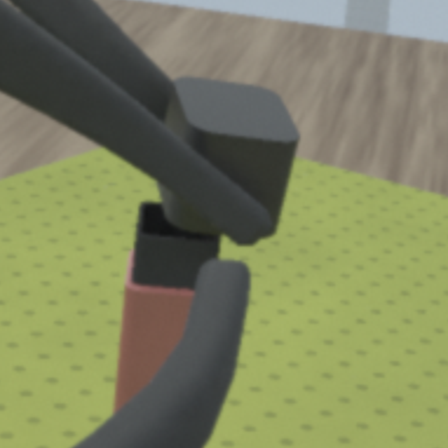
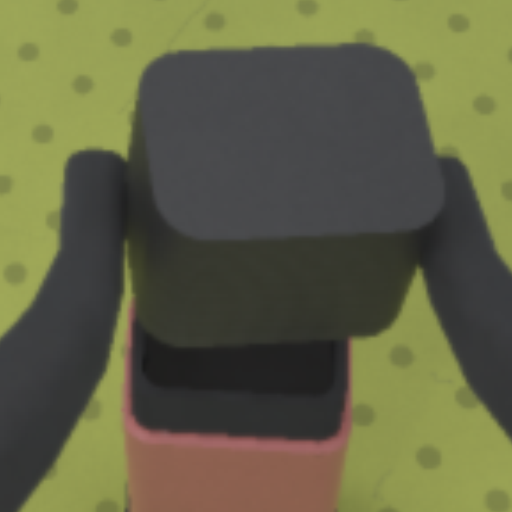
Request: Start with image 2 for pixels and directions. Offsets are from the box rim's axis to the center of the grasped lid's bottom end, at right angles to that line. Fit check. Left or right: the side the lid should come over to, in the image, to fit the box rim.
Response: Left

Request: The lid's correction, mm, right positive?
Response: -1 mm

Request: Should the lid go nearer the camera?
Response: Yes

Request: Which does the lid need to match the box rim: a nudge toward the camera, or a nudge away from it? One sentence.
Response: It needs a nudge toward the camera.

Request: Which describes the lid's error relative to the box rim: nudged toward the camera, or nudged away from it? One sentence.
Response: It's nudged away from the camera.

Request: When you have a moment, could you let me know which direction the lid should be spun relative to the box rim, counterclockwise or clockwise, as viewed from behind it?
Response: Clockwise

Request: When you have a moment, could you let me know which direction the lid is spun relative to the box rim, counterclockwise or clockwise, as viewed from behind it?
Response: Counterclockwise

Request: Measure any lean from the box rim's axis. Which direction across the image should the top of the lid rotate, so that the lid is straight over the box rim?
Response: Left

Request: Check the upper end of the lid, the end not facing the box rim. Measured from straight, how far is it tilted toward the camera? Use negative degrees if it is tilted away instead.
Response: -6°

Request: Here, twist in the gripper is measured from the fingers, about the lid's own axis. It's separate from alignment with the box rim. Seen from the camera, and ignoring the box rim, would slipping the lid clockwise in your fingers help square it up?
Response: Yes

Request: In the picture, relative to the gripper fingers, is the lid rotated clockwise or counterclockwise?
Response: It's rotated counterclockwise.

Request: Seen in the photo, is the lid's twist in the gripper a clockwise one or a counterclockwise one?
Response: It's a counterclockwise twist.
